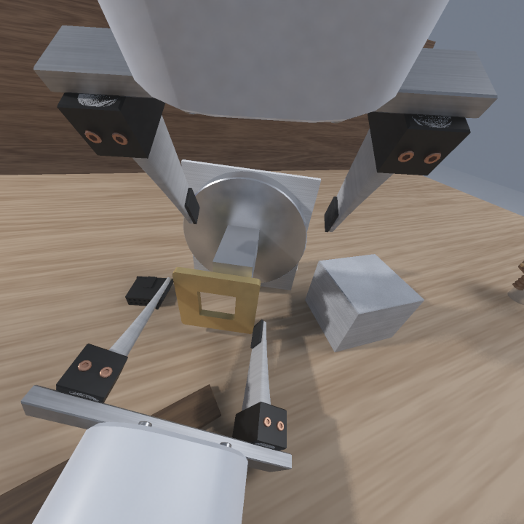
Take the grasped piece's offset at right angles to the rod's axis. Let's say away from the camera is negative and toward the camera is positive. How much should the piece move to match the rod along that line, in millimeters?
+26 mm

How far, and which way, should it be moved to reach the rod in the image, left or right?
5 mm right

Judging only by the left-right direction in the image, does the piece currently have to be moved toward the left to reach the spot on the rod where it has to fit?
No

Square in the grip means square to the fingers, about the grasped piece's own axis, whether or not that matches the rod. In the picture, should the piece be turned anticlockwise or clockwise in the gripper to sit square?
clockwise

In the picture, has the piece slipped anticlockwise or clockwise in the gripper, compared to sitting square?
anticlockwise
